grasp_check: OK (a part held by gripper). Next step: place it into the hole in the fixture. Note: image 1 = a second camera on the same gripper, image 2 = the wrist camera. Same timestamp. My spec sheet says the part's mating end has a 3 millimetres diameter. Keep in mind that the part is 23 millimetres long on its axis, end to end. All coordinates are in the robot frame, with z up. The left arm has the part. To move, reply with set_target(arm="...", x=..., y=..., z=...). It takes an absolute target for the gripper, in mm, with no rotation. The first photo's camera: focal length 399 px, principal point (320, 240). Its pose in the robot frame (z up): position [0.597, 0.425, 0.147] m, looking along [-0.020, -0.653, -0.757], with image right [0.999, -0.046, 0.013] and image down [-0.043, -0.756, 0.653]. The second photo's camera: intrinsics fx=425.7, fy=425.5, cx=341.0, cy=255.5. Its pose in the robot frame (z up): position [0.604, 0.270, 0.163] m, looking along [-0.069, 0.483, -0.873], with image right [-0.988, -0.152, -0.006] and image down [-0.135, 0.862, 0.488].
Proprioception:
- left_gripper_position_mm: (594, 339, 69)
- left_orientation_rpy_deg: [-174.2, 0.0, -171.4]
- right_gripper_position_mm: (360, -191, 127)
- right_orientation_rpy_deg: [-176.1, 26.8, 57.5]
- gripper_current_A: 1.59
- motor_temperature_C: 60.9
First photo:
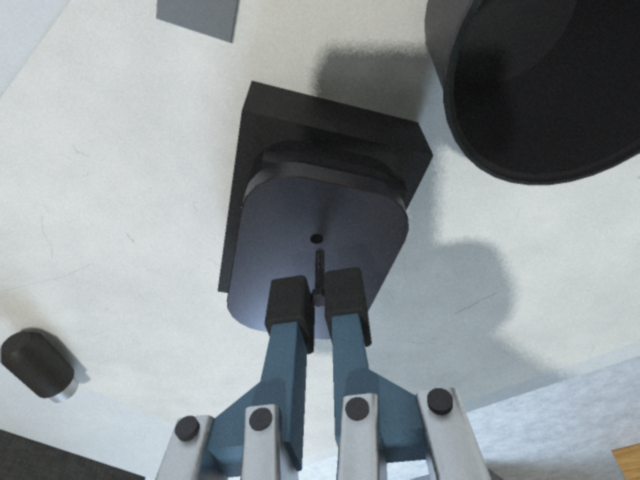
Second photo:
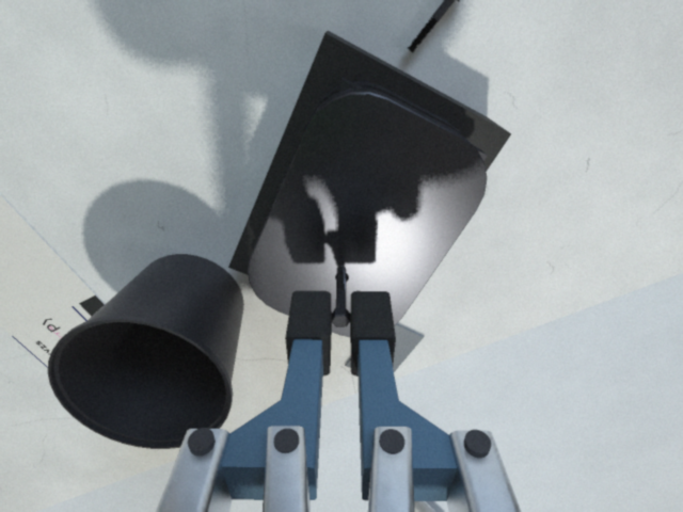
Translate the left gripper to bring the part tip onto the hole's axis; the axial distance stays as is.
set_target(arm="left", x=593, y=343, z=69)
